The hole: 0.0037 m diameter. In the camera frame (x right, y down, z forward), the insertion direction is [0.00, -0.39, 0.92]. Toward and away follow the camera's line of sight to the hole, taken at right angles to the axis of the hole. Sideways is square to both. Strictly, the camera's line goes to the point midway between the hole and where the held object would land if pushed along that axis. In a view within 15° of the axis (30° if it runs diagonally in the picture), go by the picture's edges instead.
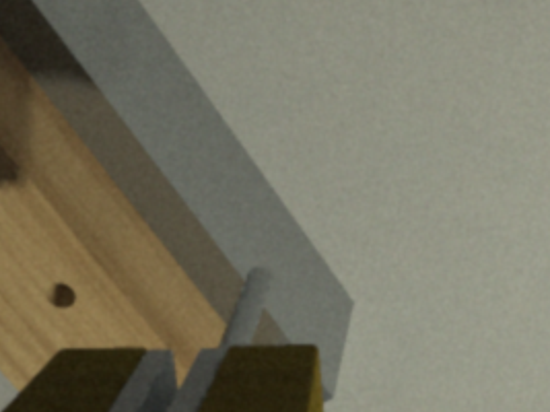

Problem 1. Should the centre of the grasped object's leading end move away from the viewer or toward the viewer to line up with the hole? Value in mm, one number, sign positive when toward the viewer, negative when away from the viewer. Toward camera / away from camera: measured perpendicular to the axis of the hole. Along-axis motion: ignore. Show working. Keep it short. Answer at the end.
Leading end at (261, 276), hole at (60, 295)
Gap along the axis ≈ 4.8 mm
Pushed straight in, it lands at (269, 255)
Its miss has a component of 127.4 px toward the viewer
Scale that way ≈ 6.75 px/mm
Offset = 127.4 / 6.75 = 18.9 mm
=> -18.9
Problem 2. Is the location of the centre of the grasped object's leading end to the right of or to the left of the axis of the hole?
right
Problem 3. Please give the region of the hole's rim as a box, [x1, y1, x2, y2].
[45, 283, 75, 308]
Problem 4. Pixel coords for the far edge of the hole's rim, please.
(55, 306)
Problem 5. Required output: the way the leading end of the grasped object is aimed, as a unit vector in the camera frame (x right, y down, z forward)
[0.00, -0.39, 0.92]
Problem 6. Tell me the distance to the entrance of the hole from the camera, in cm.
13.6 cm
